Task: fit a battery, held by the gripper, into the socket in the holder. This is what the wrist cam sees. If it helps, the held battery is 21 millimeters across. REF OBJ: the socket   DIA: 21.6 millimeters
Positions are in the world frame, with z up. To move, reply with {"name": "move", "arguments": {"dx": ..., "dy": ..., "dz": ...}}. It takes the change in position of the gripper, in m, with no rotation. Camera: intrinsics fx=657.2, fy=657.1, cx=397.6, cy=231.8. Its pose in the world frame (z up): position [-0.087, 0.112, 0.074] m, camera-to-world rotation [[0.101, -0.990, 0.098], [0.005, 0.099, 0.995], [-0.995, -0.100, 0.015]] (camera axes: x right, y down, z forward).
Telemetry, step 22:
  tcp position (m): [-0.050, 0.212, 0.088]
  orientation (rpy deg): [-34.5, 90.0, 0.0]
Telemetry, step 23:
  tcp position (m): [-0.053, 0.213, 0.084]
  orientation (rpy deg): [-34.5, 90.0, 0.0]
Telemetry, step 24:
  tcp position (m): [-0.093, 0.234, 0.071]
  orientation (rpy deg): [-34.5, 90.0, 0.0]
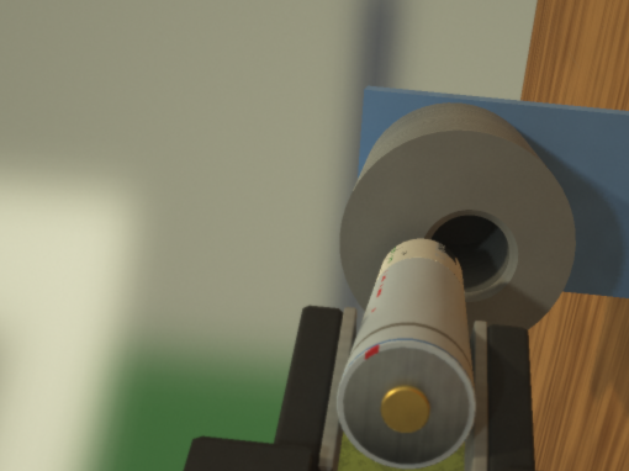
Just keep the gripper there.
{"name": "move", "arguments": {"dx": 0.000, "dy": 0.000, "dz": 0.000}}

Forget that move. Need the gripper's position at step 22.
[-0.050, 0.212, 0.088]

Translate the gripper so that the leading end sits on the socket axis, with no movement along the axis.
{"name": "move", "arguments": {"dx": 0.004, "dy": -0.002, "dz": -0.012}}
